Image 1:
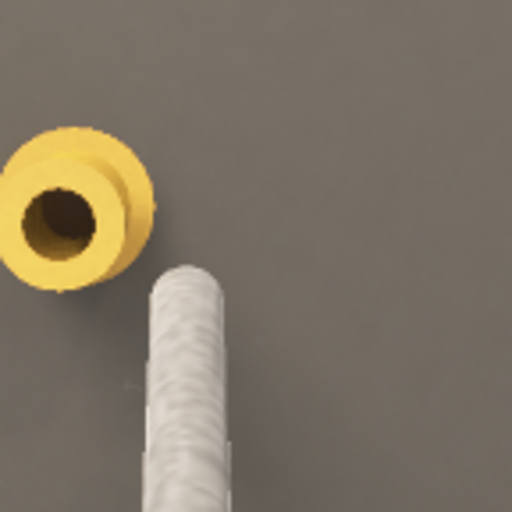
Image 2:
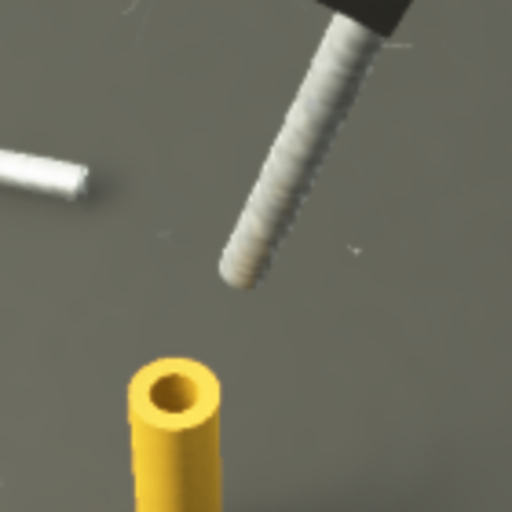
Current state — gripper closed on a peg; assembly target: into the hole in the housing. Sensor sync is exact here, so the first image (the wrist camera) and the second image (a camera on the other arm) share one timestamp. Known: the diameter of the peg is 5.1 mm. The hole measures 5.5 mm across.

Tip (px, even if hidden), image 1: [187, 296]
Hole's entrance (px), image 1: [58, 224]
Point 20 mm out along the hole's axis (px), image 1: [46, 239]
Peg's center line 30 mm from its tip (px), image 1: [186, 479]
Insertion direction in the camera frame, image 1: [-0.01, 0.00, 1.00]
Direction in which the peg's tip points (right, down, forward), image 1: [0.00, -0.28, 0.96]
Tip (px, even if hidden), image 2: [240, 274]
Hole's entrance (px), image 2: [174, 393]
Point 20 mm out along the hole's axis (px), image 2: [169, 269]
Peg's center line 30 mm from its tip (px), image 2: [328, 93]
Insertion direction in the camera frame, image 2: [0.04, 0.49, 0.87]
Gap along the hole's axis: 1.08 cm
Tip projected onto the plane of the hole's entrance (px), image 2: [240, 339]
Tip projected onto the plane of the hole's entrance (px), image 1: [185, 285]
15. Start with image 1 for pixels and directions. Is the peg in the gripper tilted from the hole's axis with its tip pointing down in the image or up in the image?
Up
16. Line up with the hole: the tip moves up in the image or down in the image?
Up
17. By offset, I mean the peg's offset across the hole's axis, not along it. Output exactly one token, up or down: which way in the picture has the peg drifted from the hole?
down
